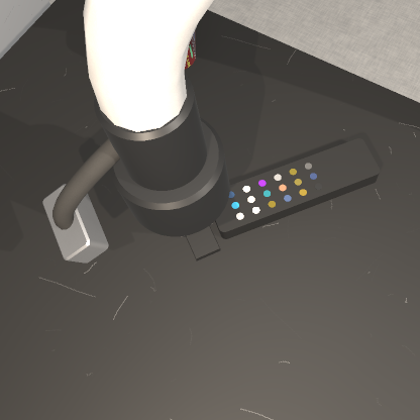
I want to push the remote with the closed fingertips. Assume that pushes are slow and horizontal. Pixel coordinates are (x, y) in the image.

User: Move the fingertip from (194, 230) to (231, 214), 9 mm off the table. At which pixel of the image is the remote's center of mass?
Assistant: (293, 187)

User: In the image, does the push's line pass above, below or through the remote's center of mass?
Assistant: Through it

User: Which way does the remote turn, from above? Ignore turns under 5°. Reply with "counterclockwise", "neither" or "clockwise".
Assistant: neither
